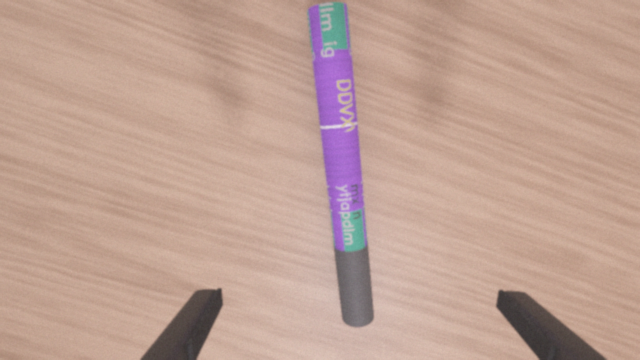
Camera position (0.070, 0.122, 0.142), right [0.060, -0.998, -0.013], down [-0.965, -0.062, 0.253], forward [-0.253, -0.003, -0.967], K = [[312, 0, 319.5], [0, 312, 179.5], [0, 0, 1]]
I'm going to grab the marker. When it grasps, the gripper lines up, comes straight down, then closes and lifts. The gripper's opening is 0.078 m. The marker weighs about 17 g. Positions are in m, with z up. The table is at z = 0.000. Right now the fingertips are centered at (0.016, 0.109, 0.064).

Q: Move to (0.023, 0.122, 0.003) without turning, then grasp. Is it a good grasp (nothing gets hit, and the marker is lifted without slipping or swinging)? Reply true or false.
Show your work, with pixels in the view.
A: Open fingertips: (234, 200) and (400, 201)
Their height above the table: 0.003 m
Way in: clear.
The fingers overlap it by 0.013 m from their tips.
Width at the pads: 0.015 m
Once gripped, the pads press on it head-on.
Weight: about 17 g
Center of mass: (344, 182), 0.010 m horizontally from the middle of where it's gripped
The pads can hold that.
Answer: true

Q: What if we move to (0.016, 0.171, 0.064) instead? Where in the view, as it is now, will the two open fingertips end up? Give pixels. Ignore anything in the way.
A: (4, 282) and (276, 284)

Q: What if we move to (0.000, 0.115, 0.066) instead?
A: (199, 346) and (466, 348)

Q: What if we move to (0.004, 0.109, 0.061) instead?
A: (227, 322) and (482, 324)

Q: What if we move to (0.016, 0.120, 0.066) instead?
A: (182, 297) and (460, 298)

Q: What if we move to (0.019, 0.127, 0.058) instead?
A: (169, 270) and (426, 272)

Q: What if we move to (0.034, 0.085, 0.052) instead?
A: (309, 226) and (563, 227)
